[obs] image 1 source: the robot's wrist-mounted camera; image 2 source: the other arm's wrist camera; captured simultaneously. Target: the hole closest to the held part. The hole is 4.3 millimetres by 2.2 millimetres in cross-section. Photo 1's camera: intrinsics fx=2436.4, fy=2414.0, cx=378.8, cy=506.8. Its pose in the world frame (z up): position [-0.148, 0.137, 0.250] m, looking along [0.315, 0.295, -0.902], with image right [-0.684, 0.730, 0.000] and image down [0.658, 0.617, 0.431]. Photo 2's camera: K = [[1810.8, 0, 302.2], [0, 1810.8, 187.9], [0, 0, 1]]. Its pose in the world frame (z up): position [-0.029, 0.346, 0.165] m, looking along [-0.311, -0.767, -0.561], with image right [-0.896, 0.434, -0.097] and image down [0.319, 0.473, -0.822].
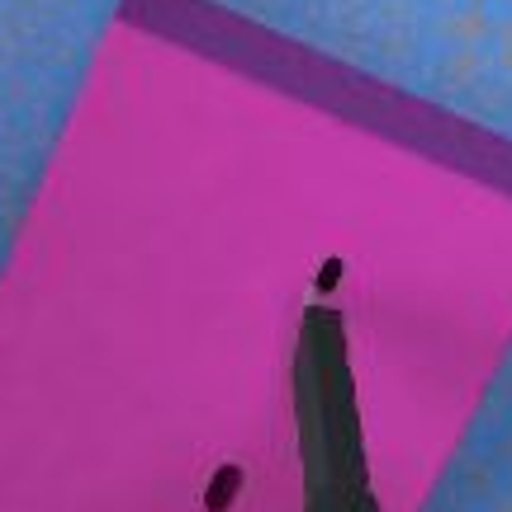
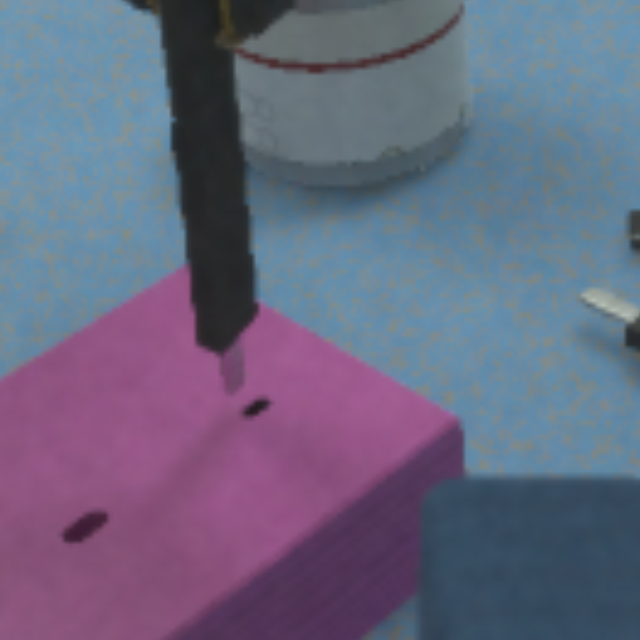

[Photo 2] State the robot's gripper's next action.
Tilt the held part's rear end 7° away from the camera, pivoting on its leading end. Turn it 14° clockwise, as seen from its rear end. Shift the held part 0.002 m right. Then slide it straight in.
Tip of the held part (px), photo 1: (309, 297)
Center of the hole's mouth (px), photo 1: (329, 275)
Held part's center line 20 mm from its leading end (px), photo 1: (323, 393)
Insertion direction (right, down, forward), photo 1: [0.00, -0.43, 0.90]
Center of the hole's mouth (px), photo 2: (255, 407)
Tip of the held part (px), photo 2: (234, 388)
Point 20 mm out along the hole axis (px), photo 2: (236, 275)
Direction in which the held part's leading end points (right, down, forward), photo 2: [0.05, 0.75, 0.66]
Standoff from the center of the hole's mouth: 0.004 m
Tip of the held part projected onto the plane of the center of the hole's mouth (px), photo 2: (238, 410)
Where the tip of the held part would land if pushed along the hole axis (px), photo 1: (310, 285)
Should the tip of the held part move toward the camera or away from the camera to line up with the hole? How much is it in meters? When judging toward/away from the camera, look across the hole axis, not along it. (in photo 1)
Toward, 0.001 m
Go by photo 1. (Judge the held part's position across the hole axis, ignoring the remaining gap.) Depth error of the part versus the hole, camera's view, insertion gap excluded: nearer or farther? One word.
farther
